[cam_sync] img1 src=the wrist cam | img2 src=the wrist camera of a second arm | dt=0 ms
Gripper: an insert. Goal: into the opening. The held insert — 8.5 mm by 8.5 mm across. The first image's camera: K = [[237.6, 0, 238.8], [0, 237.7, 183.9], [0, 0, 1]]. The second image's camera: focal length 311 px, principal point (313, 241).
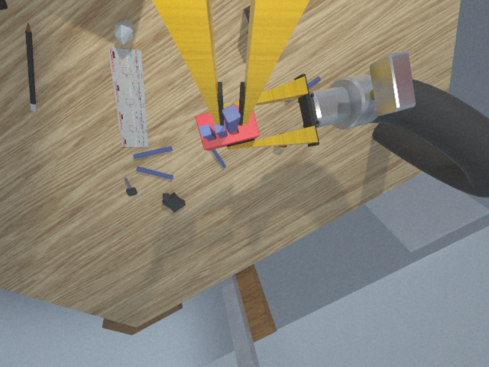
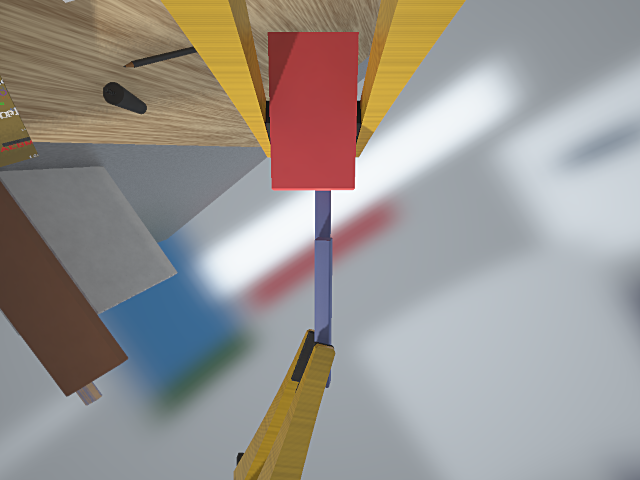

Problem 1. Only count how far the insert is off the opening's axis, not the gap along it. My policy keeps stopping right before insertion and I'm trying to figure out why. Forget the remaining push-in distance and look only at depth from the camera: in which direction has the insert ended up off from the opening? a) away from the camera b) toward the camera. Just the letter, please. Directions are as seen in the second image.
a

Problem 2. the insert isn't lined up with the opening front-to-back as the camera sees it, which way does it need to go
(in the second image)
forward, toward the camera

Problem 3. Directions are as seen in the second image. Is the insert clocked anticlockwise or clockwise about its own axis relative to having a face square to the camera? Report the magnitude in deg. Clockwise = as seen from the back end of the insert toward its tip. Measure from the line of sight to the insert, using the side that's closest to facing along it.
Unclear from this view: somewhere between 6 degrees clockwise and 23 degrees anticlockwise. I'd look again from closer, or from another side.

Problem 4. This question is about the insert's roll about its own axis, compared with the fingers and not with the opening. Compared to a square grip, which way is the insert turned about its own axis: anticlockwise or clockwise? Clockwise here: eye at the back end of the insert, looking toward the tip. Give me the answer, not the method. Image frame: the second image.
anticlockwise

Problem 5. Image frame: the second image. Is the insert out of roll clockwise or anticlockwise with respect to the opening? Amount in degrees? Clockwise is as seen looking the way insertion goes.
Can't tell exactly from this view: somewhere between 1 degree anticlockwise and 30 degrees anticlockwise. A closer look or another angle would help.

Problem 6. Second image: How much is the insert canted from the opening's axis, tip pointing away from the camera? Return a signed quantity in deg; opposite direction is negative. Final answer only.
0
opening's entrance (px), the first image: (233, 129)
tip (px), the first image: (231, 128)
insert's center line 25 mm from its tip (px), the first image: (231, 125)
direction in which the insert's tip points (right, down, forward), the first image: [-0.03, -0.13, 0.99]
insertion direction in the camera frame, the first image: [-0.03, -0.13, 0.99]
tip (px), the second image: (323, 238)
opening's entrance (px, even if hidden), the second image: (323, 189)
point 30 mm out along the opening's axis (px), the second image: (323, 247)
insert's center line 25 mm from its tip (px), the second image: (323, 283)
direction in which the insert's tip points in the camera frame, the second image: [0.00, -0.98, -0.19]
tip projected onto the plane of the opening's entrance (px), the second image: (324, 189)
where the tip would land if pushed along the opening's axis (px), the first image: (231, 130)
